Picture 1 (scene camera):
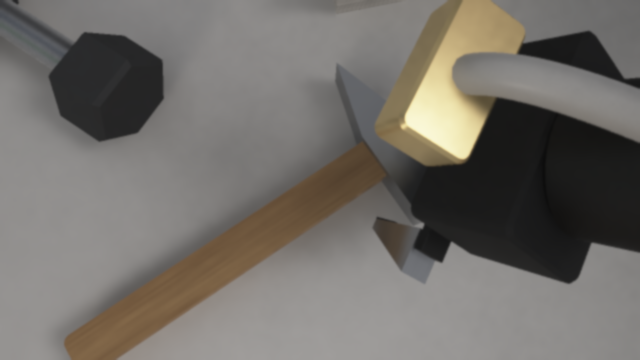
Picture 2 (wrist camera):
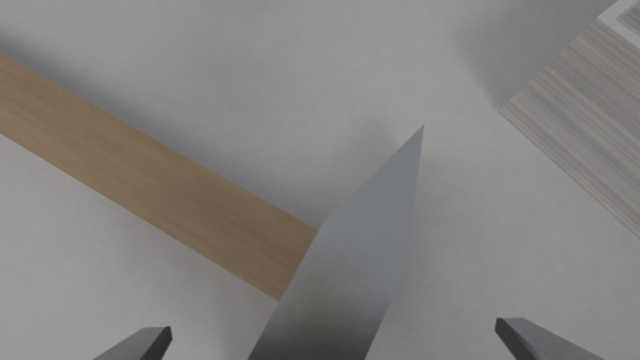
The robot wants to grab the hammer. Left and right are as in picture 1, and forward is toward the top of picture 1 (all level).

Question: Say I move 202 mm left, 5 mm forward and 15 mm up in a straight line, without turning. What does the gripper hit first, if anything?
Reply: The dumbbell
